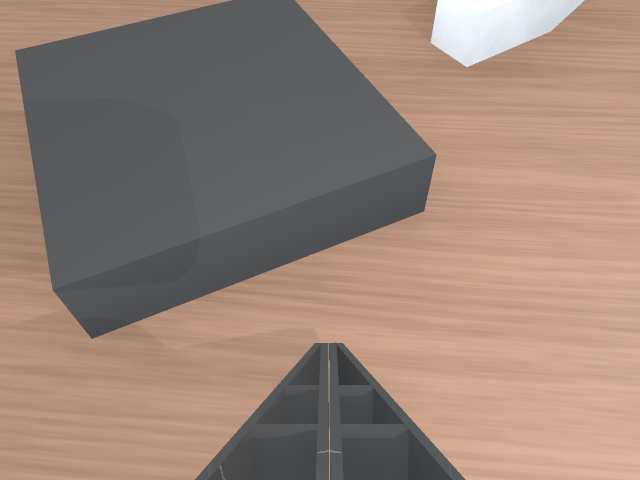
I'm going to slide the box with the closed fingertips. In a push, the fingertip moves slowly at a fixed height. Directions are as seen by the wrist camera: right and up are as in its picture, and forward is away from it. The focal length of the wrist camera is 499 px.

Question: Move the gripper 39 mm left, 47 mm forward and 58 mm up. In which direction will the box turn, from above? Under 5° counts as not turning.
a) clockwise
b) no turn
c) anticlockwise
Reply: b
